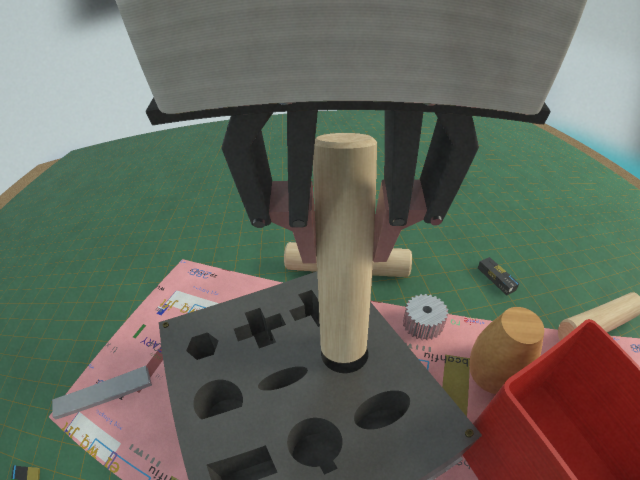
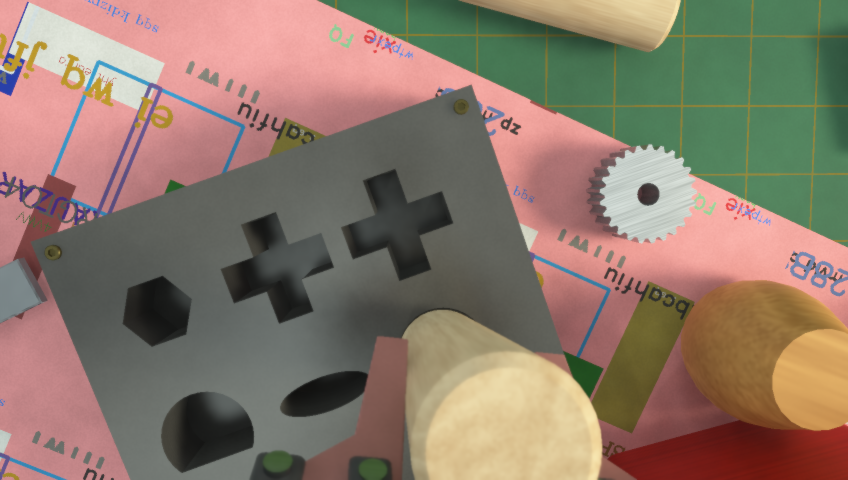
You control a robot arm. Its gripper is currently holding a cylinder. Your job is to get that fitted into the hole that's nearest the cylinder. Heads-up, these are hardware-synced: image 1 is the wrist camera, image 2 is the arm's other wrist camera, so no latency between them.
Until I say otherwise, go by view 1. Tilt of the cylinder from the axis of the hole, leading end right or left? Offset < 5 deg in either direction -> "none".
none

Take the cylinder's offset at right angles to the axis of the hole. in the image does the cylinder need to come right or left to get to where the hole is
right

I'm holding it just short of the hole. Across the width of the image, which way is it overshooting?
To the left.

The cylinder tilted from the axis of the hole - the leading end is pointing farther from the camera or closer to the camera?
closer

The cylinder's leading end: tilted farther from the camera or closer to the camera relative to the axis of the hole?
closer

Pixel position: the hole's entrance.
[344, 353]

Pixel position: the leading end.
[343, 348]

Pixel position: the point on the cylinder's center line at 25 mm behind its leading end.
[344, 317]

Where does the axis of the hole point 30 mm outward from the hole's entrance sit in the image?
[345, 322]

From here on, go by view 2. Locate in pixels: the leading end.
[441, 352]

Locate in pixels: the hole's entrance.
[443, 351]

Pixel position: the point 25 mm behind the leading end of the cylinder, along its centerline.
[448, 362]

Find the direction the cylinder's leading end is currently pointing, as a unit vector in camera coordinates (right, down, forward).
[-0.06, 0.05, 1.00]

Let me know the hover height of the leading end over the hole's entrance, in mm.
5

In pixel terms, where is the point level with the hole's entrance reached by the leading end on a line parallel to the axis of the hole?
[441, 349]

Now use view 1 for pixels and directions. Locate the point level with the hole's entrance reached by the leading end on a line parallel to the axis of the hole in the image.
[343, 352]
